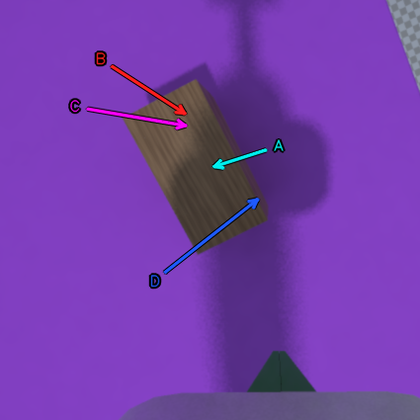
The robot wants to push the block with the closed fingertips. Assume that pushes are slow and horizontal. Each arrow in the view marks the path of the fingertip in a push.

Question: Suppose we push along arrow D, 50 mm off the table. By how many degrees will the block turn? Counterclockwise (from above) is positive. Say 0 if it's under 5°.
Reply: 49

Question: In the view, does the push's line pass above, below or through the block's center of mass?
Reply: Below it

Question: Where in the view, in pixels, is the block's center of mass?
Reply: (206, 168)

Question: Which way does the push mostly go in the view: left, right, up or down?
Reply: right

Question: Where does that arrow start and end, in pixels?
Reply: From (165, 272) to (257, 199)
